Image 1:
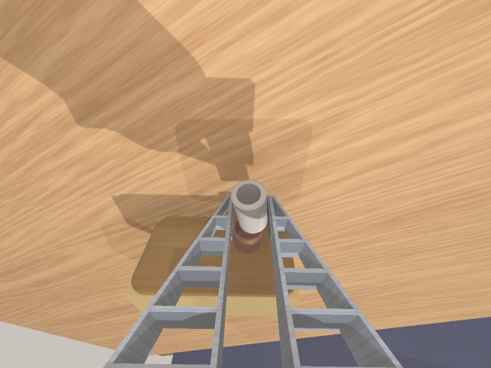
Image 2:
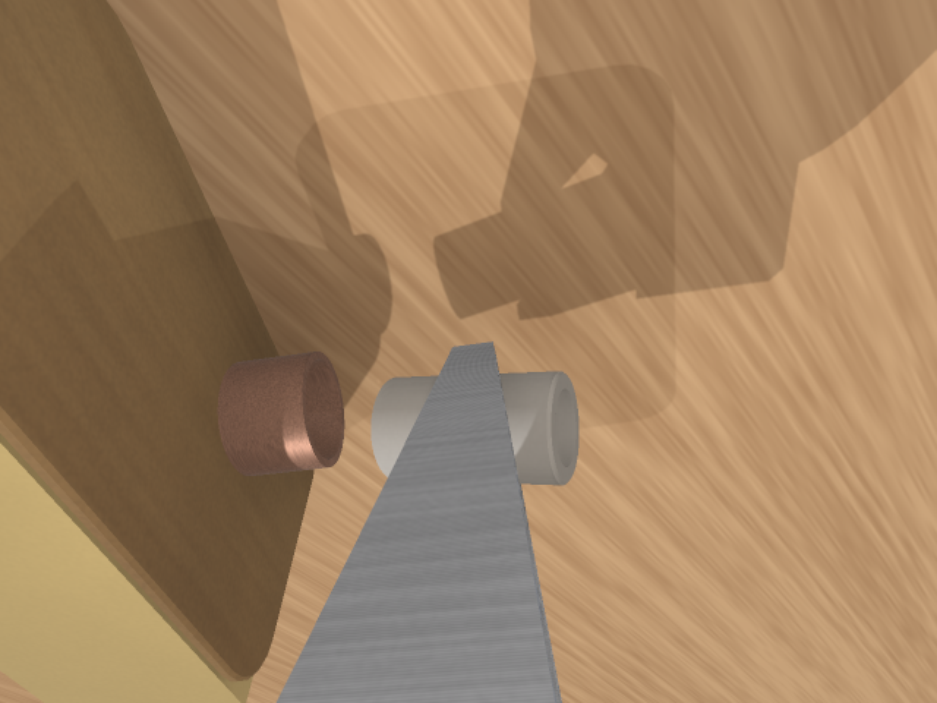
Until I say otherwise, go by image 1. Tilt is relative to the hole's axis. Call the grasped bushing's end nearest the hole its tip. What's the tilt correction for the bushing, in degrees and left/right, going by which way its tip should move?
6° left
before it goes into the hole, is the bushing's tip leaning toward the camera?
no
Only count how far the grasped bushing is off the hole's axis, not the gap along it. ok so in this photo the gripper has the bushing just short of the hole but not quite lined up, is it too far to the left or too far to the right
too far to the right
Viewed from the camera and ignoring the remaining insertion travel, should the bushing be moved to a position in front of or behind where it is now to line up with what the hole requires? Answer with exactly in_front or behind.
behind
